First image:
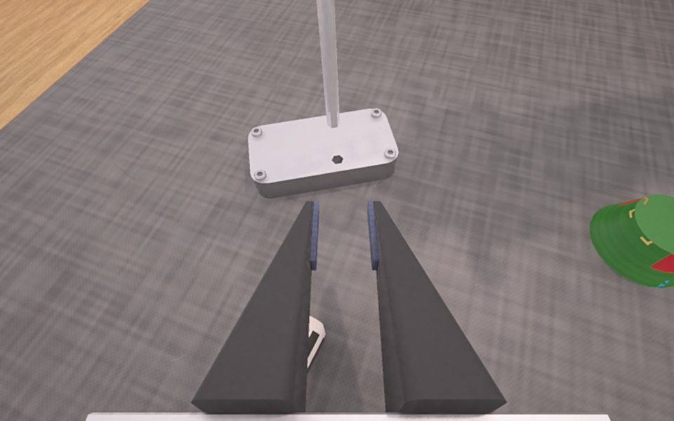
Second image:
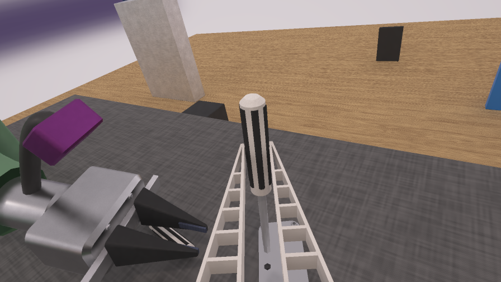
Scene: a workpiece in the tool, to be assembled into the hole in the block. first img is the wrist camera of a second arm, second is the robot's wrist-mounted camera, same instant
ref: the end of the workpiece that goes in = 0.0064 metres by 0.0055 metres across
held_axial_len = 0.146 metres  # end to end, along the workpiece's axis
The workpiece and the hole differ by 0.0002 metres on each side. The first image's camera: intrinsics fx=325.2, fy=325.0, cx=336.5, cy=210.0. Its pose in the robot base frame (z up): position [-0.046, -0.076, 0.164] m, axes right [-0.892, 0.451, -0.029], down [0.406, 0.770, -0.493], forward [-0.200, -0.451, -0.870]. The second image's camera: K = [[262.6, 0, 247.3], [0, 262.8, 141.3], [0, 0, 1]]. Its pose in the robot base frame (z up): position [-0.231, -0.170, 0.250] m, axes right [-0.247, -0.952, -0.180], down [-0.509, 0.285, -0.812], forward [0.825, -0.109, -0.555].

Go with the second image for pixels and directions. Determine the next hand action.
Swing the workpiece's tail end 4° to the left, pivoting on its leading end. Move the workpiece 3 mm to the left. Then guide it straight in.
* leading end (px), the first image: (333, 124)
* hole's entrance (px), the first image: (337, 159)
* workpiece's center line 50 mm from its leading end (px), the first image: (326, 21)
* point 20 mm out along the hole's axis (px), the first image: (336, 134)
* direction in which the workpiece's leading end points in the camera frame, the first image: [0.04, 0.56, 0.83]
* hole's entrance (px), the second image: (267, 266)
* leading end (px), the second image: (267, 250)
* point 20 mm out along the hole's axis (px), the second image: (264, 254)
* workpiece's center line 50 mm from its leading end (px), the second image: (263, 212)
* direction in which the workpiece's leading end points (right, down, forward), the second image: [0.10, 0.82, 0.57]
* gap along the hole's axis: 24 mm
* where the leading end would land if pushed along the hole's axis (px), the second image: (270, 265)
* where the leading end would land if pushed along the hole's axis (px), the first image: (335, 155)
